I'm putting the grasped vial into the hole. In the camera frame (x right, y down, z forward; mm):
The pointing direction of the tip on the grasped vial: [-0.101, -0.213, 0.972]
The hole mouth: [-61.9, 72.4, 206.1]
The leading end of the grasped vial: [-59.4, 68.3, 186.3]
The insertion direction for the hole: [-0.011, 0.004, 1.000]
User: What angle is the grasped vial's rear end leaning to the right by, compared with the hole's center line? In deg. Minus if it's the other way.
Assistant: 5
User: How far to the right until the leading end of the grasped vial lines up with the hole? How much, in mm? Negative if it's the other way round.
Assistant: -2.3
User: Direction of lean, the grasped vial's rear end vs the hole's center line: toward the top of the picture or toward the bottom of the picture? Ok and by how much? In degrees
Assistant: Down, 13°
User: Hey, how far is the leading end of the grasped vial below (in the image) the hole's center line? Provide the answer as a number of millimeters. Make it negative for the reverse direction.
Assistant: -4.1
